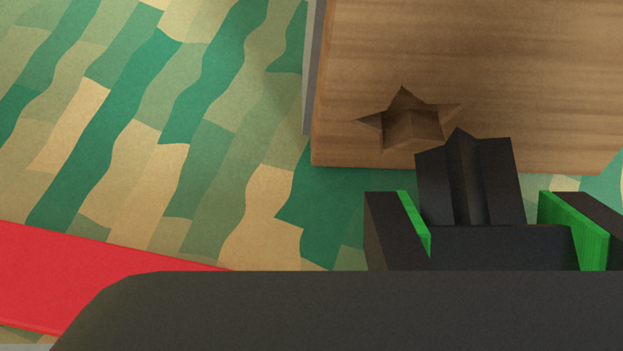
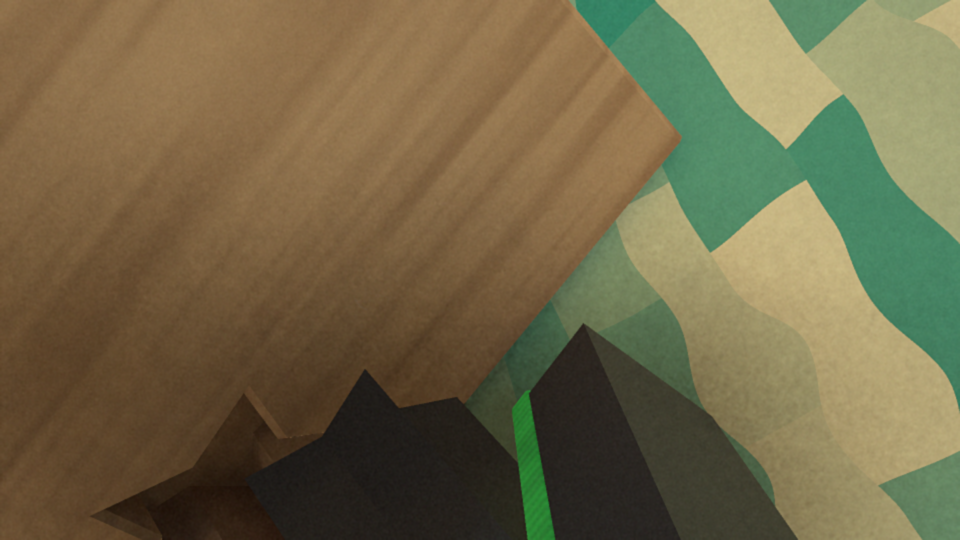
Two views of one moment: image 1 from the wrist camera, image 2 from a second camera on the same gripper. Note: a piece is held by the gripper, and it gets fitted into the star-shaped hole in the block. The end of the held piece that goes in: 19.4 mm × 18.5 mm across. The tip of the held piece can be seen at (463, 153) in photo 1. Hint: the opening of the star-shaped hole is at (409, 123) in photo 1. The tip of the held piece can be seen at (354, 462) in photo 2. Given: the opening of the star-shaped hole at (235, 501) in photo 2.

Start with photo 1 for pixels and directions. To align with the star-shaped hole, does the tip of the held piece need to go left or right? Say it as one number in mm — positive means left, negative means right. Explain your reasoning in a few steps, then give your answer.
Tip at (463, 153), star-shaped hole at (409, 123)
Gap along the axis ≈ 7.2 mm
Pushed straight in, it lands at (458, 125)
Its miss has a component of 48.8 px right
Scale that way ≈ 4.79 px/mm
Offset = 48.8 / 4.79 = 10.2 mm
Answer: 10.2
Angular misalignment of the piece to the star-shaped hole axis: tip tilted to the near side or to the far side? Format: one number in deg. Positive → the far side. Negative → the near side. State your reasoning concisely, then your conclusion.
If it were straight, the piece would be seen about 57° from end-on
It's seen about 57° from end-on
Its tail end leans 57 - 57 = 0°
Answer: 0
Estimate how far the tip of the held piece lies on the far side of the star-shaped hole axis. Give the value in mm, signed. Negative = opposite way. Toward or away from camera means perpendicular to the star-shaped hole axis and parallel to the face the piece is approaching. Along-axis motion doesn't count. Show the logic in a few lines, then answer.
Photo 1: tip at (463, 153), star-shaped hole at (409, 123)
Photo 2: tip at (354, 462), star-shaped hole at (235, 501)
Let g be the gap along the axis, d the offset away from photo 1's camera, and s the offset to the right in photo 1
s ≈ 10.2 mm
In photo 1 it looks 7.4 mm out along the axis: 0.81 g + 0.58 d - 0.03 s = 7.4
In photo 2 it looks 9.3 mm across the axis (right is positive): 0.72 d + 0.7 s = 9.3
Solving: g = 7.4 mm, d = 3.0 mm
Answer: 3.0
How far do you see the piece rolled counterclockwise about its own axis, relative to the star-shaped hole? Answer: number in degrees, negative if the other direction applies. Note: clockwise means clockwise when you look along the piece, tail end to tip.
4
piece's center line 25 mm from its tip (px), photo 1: (479, 264)
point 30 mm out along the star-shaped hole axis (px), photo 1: (422, 252)
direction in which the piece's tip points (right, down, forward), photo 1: [-0.01, -0.85, 0.53]
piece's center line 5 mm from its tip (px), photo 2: (386, 504)
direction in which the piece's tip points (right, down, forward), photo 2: [-0.58, -0.54, 0.61]
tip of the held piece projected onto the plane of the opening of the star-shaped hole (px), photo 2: (311, 407)
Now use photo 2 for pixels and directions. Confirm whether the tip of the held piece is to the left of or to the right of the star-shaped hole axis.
right
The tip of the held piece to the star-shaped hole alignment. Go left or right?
left
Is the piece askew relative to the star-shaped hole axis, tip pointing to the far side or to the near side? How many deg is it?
0 deg
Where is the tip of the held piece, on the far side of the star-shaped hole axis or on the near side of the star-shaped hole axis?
near side
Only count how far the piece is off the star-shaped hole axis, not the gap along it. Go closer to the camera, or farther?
Farther.
